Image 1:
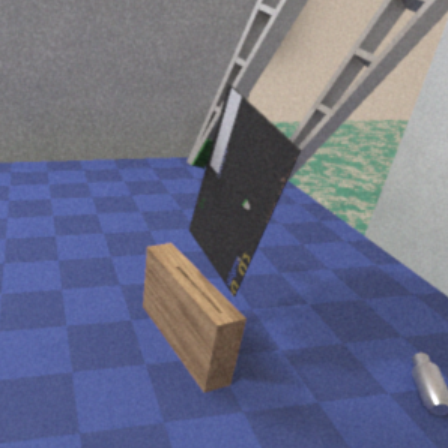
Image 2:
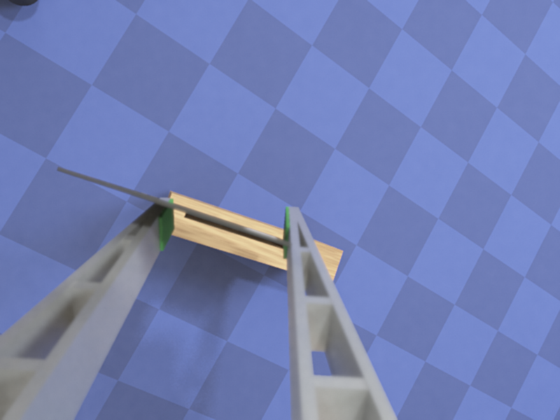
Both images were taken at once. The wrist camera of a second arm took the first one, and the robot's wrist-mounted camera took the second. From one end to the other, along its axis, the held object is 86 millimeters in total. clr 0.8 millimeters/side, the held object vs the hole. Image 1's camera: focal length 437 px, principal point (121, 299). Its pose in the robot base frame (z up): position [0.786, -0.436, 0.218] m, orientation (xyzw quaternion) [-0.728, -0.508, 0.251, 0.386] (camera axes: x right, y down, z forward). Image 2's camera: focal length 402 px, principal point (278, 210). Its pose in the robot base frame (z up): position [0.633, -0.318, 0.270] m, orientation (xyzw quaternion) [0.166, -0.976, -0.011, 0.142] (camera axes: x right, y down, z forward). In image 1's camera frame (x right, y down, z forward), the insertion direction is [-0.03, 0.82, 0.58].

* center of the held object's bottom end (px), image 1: (210, 261)
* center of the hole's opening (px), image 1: (197, 288)
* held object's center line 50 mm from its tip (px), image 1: (236, 187)
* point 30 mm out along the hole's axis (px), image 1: (204, 245)
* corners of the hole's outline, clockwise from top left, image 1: (175, 266), (179, 266), (223, 312), (219, 313)
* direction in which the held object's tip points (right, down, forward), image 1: [-0.09, 0.64, 0.77]
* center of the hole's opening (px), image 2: (237, 232)
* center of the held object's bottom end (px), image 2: (219, 219)
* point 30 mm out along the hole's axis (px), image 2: (249, 240)
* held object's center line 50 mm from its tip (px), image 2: (200, 214)
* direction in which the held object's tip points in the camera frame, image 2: [-0.04, 0.05, 1.00]
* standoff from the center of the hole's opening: 2.87 cm
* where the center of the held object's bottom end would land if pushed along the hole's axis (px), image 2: (211, 213)
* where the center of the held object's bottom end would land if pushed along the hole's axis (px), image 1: (203, 303)
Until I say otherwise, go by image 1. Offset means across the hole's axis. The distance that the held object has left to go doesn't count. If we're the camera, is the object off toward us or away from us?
toward us
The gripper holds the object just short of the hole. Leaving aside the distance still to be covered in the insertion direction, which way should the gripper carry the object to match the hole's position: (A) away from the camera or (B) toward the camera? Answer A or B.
A
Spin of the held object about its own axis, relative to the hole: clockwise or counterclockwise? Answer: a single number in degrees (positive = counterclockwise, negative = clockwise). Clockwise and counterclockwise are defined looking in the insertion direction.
0
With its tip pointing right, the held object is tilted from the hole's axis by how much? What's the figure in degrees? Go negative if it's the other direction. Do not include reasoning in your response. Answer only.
-7
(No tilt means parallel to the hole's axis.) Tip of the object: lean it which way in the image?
Right
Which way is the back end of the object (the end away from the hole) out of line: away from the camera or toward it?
Toward it
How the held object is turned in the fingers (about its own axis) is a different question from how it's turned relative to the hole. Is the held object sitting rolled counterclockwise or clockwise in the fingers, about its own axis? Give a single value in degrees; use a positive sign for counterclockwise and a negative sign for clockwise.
-14
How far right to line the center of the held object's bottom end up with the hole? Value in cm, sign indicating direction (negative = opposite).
-0.49
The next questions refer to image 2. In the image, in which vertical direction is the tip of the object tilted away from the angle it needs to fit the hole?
Down
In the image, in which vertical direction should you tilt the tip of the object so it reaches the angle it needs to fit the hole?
Up
